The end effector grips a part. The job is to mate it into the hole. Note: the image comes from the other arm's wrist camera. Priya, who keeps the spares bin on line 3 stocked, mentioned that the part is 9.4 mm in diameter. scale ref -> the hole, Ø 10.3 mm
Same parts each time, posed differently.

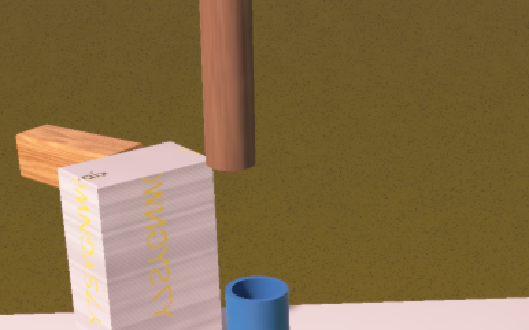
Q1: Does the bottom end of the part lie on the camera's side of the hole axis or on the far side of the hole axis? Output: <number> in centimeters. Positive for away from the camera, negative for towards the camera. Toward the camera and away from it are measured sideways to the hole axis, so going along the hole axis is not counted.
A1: -0.25
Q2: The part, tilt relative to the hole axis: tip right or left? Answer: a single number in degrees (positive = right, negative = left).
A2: -1
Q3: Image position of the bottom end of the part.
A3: [230, 162]
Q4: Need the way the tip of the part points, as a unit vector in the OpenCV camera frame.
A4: [-0.05, 0.87, 0.49]

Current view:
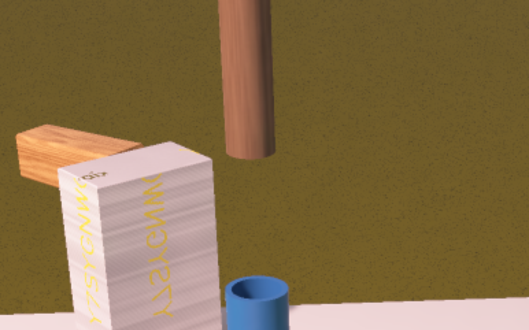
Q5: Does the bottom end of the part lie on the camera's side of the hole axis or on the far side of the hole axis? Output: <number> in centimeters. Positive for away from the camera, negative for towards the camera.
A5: 0.00
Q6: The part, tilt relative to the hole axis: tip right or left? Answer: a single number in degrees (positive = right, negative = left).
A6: 0
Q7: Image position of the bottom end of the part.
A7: [250, 151]
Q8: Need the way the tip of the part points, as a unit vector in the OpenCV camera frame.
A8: [-0.02, 0.87, 0.49]

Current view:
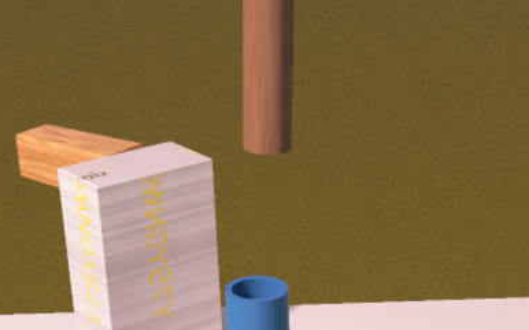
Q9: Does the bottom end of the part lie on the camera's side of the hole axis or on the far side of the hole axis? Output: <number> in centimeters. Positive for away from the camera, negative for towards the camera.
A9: 0.64
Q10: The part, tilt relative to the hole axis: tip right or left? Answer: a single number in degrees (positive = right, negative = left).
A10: -3
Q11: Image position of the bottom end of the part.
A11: [267, 147]
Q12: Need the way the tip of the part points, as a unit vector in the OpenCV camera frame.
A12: [-0.07, 0.88, 0.48]

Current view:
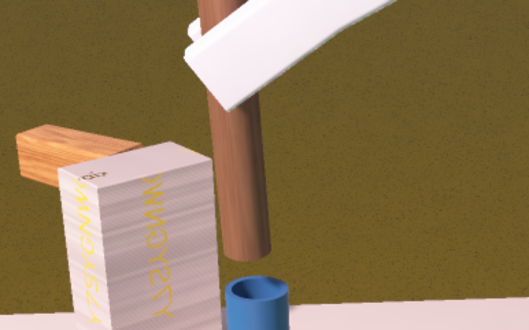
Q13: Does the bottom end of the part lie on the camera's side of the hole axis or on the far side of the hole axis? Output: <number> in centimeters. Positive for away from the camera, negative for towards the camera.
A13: -0.04
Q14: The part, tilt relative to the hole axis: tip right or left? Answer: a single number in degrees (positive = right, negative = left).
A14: 2
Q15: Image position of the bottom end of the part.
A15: [247, 250]
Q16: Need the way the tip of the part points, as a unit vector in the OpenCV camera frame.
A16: [0.01, 0.83, 0.56]

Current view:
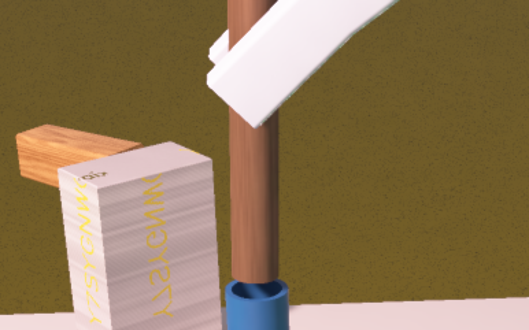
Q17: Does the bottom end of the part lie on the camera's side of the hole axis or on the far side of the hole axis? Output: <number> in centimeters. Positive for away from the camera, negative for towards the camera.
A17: 0.01
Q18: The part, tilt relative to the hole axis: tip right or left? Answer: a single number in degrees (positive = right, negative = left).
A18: -2
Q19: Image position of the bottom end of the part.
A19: [255, 274]
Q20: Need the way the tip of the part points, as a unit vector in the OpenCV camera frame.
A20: [-0.05, 0.88, 0.46]
